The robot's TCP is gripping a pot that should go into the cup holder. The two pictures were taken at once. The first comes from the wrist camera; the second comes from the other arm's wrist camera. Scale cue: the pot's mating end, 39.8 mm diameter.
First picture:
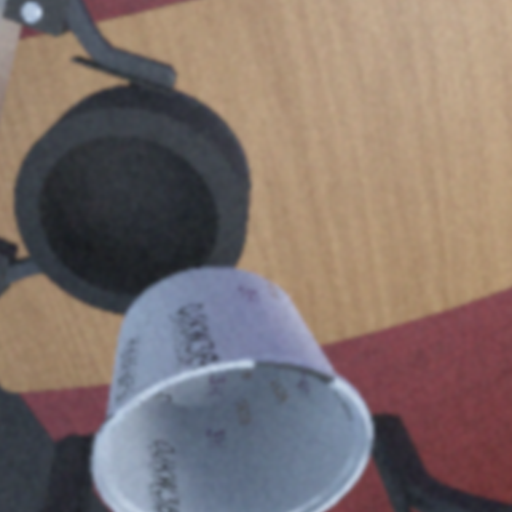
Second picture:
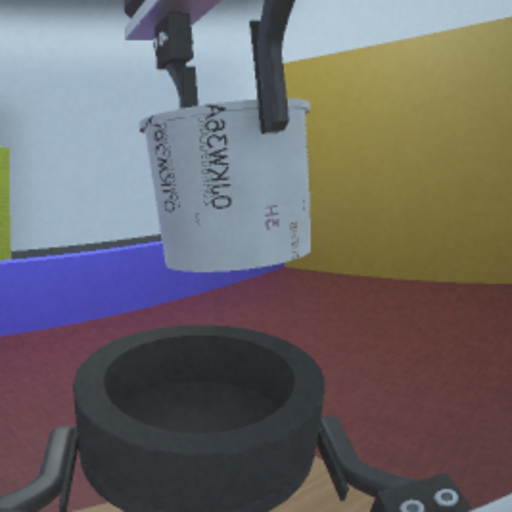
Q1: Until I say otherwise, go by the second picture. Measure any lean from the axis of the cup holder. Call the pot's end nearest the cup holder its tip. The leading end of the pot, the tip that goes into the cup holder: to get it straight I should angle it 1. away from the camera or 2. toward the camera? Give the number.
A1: 1

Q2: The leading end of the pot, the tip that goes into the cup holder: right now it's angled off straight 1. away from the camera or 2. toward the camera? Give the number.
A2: 2

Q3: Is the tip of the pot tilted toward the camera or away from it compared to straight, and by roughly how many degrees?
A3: Toward the camera, 10°

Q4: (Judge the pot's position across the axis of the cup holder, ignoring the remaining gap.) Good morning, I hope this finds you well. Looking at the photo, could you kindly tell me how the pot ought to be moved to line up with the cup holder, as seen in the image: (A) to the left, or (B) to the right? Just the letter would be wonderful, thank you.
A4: A

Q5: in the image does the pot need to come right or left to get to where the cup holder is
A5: left

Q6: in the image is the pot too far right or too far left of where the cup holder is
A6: too far right

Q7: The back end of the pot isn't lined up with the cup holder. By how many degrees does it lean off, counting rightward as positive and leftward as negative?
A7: -6°

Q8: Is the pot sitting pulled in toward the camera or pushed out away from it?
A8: Pushed out away from the camera, 28.5 mm.

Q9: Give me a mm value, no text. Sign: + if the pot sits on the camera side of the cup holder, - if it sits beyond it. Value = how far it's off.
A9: -28.5

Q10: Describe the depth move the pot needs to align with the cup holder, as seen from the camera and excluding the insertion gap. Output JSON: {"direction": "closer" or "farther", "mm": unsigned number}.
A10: {"direction": "closer", "mm": 28.5}
